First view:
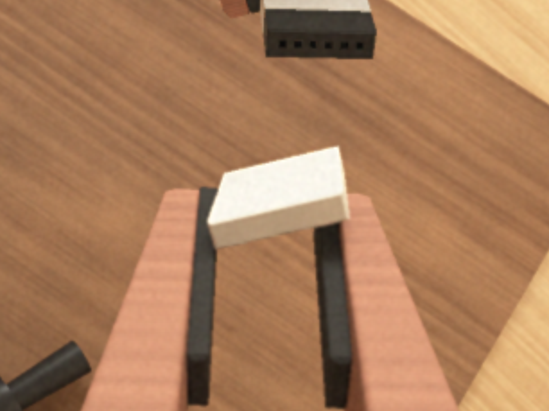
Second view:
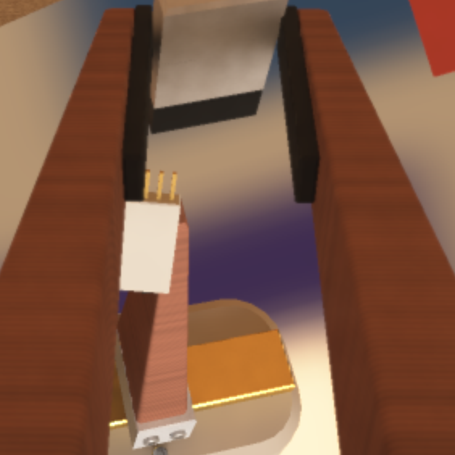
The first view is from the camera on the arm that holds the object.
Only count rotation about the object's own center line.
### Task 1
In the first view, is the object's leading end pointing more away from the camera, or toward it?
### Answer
away
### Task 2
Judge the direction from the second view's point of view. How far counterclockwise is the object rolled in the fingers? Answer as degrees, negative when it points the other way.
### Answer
-16
